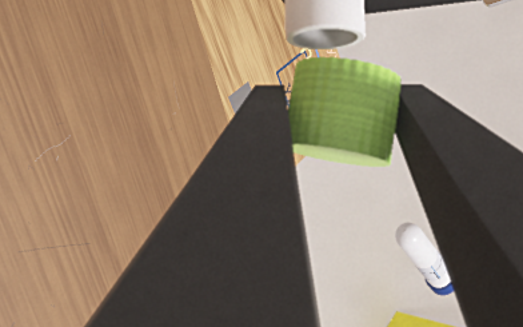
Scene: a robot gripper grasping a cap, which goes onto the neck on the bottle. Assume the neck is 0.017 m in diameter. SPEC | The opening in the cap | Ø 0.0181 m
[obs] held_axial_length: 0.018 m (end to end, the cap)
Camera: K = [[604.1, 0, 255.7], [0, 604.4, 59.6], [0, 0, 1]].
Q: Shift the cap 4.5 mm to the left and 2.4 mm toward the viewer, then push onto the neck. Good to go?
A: Not yet. Tilt the cap's rear end 11° to the right, pivoting on its leading end. Then make that move, and guide it straight on.
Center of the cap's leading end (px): (347, 73)
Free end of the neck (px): (325, 38)
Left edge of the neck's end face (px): (285, 40)
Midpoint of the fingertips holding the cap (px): (336, 99)
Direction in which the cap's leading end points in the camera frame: [0.18, -0.95, 0.25]
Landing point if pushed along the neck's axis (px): (346, 41)
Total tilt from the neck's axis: 11°
